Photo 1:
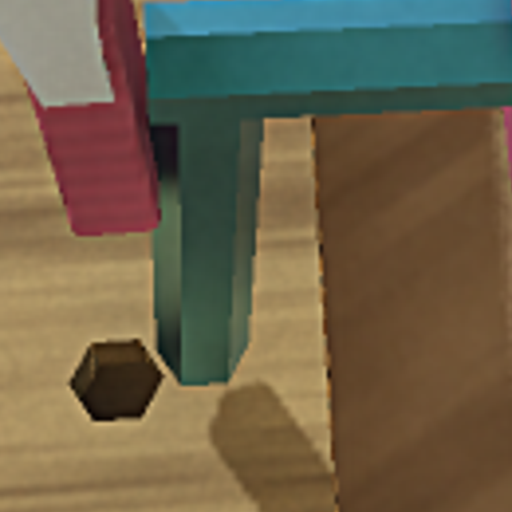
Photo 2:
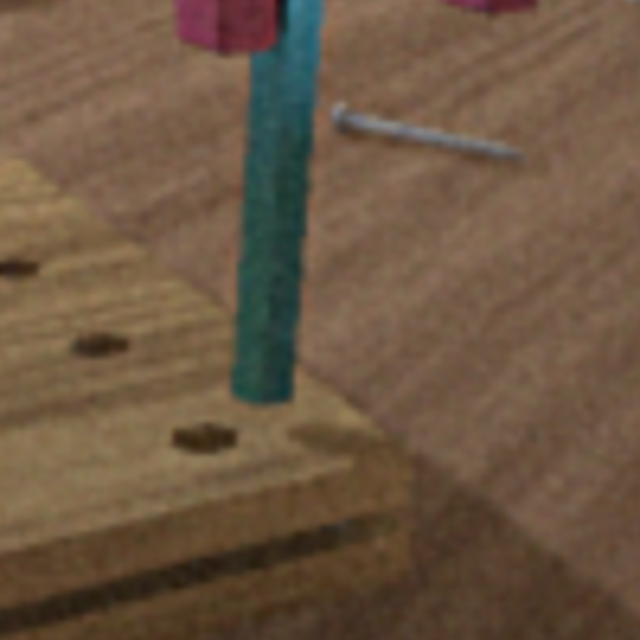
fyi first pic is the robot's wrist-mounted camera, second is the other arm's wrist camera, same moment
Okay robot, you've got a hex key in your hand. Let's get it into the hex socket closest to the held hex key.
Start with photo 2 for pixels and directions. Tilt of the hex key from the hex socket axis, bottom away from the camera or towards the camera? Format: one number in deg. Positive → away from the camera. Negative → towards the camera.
-2
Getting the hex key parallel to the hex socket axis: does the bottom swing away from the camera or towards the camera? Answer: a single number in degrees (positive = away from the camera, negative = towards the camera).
2
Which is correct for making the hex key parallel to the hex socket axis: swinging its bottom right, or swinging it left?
Right
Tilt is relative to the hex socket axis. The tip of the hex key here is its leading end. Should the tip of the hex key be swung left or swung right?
It should be swung right.
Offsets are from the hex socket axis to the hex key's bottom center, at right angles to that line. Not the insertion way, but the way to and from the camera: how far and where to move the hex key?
4 mm closer to the camera
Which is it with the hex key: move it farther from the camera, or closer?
Move it closer to the camera, 4 mm.
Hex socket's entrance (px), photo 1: [116, 380]
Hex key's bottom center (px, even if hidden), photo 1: [202, 348]
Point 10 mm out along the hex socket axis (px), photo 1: [101, 337]
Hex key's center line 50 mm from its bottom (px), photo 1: [207, 62]
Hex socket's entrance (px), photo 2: [204, 439]
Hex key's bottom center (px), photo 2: [262, 396]
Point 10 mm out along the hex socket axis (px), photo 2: [202, 341]
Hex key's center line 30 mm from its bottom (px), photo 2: [283, 84]
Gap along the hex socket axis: 3 mm
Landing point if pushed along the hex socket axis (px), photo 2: [262, 419]
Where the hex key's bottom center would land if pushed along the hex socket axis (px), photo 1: [205, 359]
